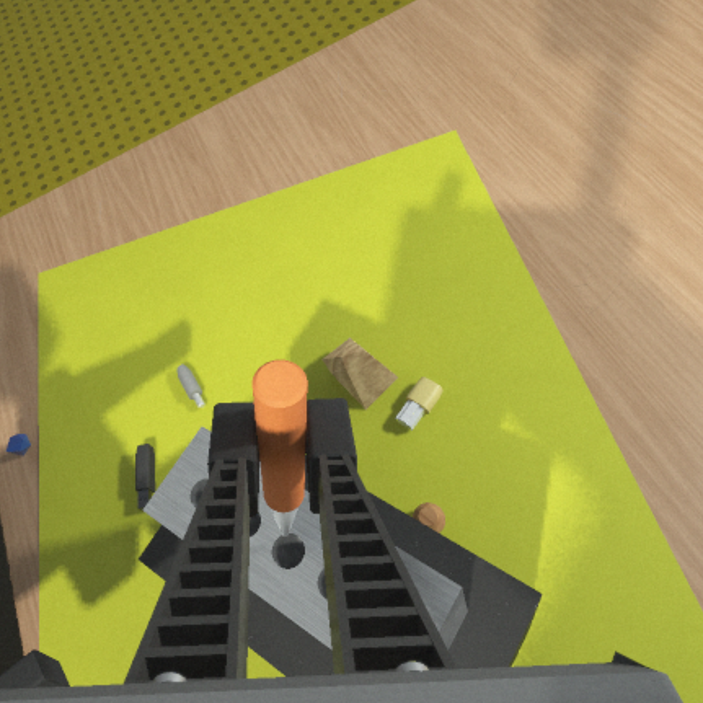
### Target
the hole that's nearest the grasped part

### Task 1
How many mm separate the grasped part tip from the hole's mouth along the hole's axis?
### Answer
5.8 mm
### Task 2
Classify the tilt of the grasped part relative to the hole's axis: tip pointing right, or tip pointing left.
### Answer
Left
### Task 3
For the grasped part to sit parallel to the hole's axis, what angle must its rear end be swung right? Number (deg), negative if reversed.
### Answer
-14
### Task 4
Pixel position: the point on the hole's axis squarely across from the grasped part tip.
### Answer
x=284, y=547
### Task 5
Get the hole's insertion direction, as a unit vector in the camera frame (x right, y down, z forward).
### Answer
[0.25, 0.50, 0.83]
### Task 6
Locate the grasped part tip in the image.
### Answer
x=285, y=533
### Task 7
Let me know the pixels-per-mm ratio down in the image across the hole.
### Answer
3.0
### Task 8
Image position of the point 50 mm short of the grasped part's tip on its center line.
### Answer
x=283, y=477
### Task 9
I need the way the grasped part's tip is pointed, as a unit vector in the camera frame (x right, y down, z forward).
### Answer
[0.01, 0.59, 0.81]
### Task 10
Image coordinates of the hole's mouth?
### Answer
x=288, y=550
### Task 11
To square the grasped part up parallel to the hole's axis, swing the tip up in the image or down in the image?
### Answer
Up
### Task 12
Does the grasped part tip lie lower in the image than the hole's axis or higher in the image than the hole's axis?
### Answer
Higher
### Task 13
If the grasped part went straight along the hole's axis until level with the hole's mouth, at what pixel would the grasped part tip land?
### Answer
x=289, y=537
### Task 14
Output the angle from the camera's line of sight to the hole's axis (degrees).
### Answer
18 deg
